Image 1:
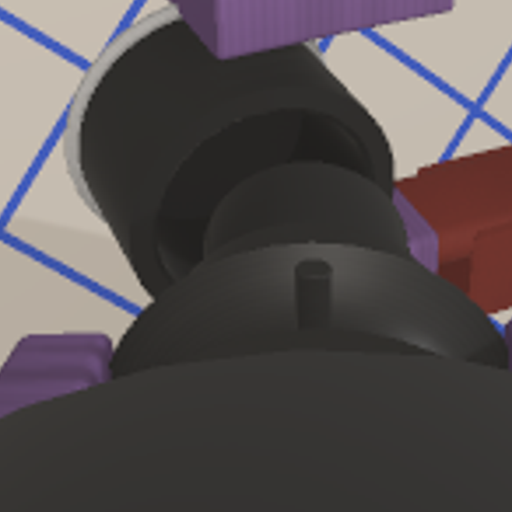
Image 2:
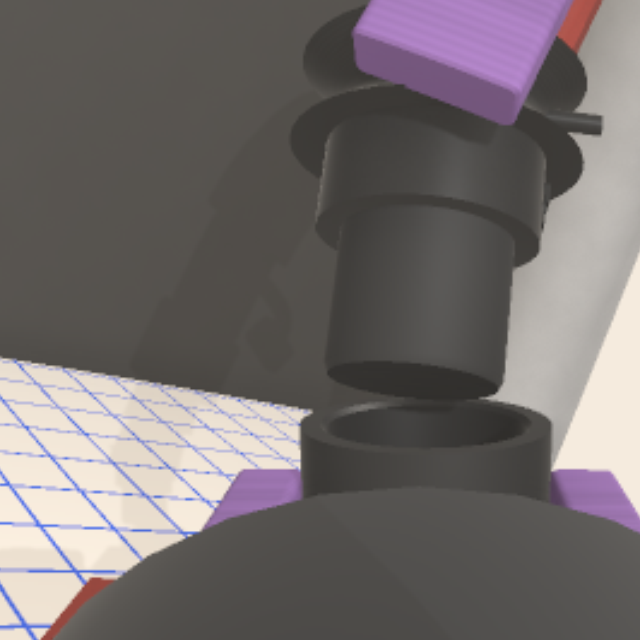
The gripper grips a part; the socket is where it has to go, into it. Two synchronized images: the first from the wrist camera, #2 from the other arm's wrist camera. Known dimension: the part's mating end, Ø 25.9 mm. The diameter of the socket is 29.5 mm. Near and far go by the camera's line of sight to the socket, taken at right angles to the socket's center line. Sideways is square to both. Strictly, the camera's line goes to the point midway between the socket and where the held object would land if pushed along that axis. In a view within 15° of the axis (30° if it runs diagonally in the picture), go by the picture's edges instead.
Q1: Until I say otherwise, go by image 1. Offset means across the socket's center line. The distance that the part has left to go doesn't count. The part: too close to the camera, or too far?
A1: Too far
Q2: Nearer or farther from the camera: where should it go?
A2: nearer
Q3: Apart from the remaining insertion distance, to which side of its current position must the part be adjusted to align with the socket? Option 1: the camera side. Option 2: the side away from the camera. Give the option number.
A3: 1
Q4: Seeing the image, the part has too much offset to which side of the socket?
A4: The right
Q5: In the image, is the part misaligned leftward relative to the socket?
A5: No
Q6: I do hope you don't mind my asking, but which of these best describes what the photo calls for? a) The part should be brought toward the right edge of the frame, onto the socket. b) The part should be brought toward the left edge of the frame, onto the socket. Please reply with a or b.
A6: b
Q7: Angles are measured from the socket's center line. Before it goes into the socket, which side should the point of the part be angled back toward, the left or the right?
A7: It should be angled back toward the left.
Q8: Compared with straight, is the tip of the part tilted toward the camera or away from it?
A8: The tip is tilted 16° away from the camera.
